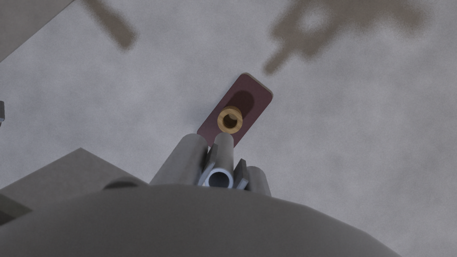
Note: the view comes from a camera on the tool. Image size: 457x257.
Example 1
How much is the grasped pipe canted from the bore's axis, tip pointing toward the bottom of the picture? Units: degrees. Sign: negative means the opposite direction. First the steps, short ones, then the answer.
Tip at (224, 141)
50 mm back along its center line: (220, 169)
If it were straight, that would be at (219, 163)
The difference has a component of 5.6 px toward the bottom of the picture
At about 2.52 px/mm, that's 5.6 / 2.52 = 2.2 mm
Its back end leans asin(2.2 / 50) = 3° that way, so its tip points toward the top of the picture
=> -3
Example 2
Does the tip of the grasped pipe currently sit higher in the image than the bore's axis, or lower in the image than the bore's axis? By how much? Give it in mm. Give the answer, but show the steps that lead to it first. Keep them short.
Tip at (224, 141), bore at (229, 121)
Gap along the axis ≈ 67.1 mm
Pushed straight in, it lands at (227, 125)
Its miss has a component of 4.2 px toward the bottom of the picture
Scale that way ≈ 1.36 px/mm
Offset = 4.2 / 1.36 = 3.1 mm
=> lower, 3.1 mm
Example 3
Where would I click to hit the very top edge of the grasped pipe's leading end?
(224, 132)
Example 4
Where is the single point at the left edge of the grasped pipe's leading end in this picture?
(214, 141)
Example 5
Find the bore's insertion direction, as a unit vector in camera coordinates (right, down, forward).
[0.03, -0.14, 0.99]
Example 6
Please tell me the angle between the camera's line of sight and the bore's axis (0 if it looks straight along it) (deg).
7°
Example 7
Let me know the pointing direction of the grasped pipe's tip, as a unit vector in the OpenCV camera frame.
[0.02, -0.18, 0.98]
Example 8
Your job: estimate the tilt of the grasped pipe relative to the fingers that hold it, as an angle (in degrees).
0°
